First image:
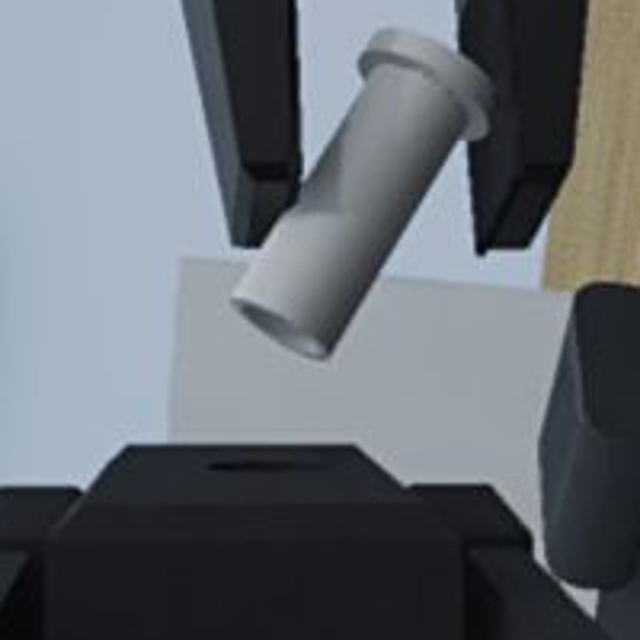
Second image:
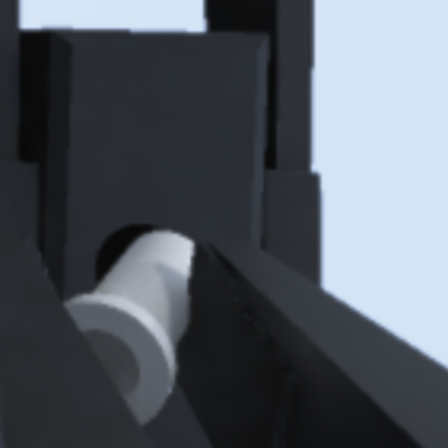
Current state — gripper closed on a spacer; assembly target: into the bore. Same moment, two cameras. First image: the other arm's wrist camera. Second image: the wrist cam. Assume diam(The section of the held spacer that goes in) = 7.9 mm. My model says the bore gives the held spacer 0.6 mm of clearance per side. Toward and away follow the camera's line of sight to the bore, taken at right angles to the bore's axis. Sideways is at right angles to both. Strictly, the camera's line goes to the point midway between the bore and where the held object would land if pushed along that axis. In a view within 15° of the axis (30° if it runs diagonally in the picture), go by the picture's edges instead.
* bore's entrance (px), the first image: (271, 466)
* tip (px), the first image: (279, 329)
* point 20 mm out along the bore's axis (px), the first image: (271, 177)
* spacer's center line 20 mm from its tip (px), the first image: (420, 98)
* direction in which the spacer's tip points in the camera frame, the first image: [-0.51, 0.81, -0.29]
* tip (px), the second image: (167, 272)
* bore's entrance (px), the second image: (139, 268)
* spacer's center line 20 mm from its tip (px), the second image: (108, 355)
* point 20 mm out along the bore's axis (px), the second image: (215, 309)
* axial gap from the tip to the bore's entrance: 0.94 cm
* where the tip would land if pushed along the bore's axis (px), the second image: (135, 255)
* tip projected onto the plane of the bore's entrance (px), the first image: (280, 468)
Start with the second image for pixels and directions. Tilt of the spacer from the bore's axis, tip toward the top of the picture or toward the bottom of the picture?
up
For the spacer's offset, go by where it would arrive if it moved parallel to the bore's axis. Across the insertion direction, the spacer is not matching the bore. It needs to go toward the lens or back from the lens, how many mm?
Back from the lens, 1.0 mm.
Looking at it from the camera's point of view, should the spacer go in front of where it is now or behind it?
behind
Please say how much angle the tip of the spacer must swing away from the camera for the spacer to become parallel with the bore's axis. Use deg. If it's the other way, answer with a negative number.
-24
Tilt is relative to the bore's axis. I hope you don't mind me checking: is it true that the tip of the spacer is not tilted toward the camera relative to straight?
Yes
